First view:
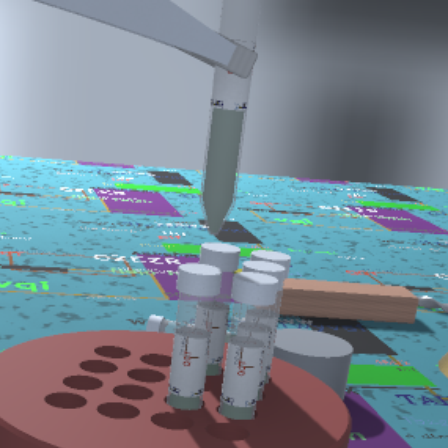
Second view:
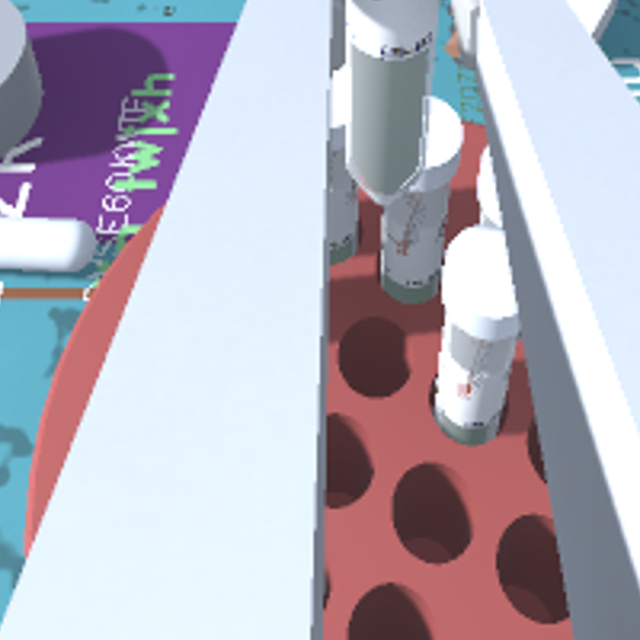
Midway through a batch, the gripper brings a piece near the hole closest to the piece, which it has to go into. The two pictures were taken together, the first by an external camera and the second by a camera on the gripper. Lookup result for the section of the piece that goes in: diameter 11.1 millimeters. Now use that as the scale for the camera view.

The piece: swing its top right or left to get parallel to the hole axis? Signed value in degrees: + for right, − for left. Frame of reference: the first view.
0

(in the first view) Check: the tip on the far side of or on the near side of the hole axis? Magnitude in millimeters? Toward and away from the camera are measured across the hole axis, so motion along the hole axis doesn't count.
0 mm

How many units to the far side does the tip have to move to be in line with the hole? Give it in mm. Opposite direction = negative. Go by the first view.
0

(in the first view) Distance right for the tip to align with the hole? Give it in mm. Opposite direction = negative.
0
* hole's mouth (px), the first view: (195, 384)
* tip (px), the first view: (213, 234)
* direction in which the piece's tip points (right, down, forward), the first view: [-0.10, 0.93, 0.36]
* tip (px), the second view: (383, 196)
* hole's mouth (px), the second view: (375, 356)
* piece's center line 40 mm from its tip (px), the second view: (391, 12)
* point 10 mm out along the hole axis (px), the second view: (376, 329)
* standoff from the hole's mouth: 51 mm
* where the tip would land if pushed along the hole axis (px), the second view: (376, 358)
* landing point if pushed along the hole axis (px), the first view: (194, 384)

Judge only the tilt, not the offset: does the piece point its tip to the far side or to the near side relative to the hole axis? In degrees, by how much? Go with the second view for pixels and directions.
0°
